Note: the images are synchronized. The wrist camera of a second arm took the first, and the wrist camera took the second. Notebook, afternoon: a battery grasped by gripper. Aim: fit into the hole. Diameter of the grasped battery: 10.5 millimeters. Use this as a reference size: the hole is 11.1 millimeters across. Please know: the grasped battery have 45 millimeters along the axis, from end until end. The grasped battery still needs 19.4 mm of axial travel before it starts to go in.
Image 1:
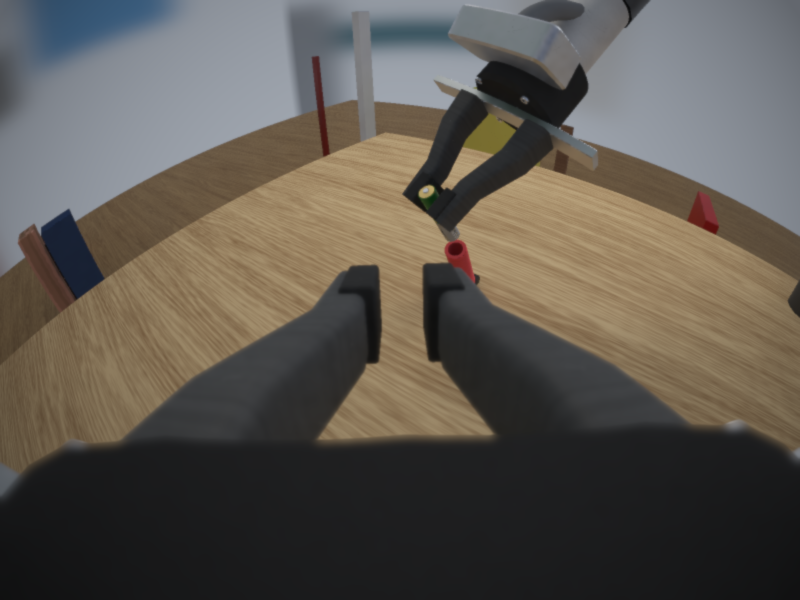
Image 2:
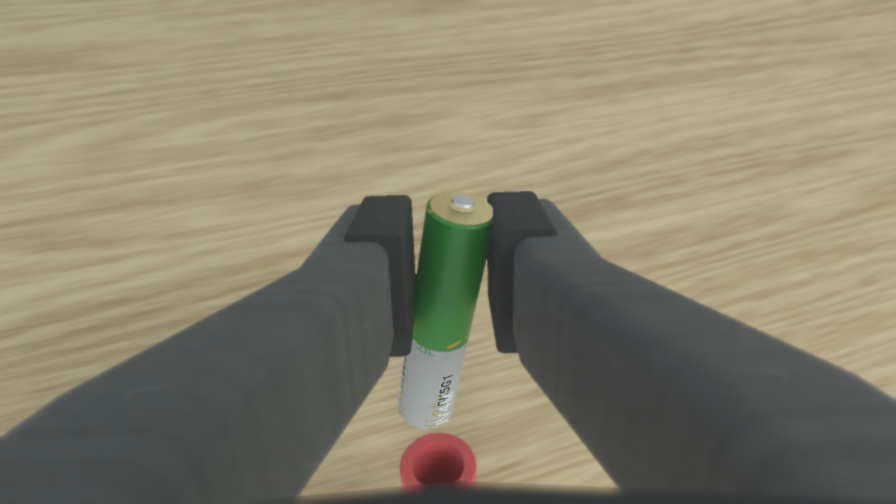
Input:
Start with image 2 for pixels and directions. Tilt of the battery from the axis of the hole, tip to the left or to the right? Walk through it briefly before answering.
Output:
Tip at (424,407)
30 mm back along its center line: (448,282)
If it were straight, that would be at (415,289)
The difference has a component of 33.5 px to the right
At about 6.28 px/mm, that's 33.5 / 6.28 = 5.3 mm
Its tail end leans asin(5.3 / 30) = 10° that way, so its tip points to the left
Answer: left

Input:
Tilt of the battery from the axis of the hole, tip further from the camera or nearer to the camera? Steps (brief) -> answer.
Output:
If it were straight, the battery would be seen about 37° from end-on
It's seen about 41° from end-on
Its tail end leans 41 - 37 = 4° further from the camera, so its tip points nearer to the camera
Answer: nearer
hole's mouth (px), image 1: (455,248)
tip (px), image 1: (452,235)
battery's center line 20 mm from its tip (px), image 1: (441,217)
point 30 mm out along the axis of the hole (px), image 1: (447,225)
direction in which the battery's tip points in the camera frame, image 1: [0.45, 0.44, 0.78]
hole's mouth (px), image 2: (438,464)
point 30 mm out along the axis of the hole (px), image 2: (431,370)
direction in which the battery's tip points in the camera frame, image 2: [-0.15, 0.82, 0.55]
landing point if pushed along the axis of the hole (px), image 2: (429,465)
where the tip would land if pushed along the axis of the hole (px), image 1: (457,250)

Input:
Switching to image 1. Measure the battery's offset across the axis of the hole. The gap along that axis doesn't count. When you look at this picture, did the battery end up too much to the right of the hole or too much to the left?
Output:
right

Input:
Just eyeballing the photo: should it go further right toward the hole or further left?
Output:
It should go further left.
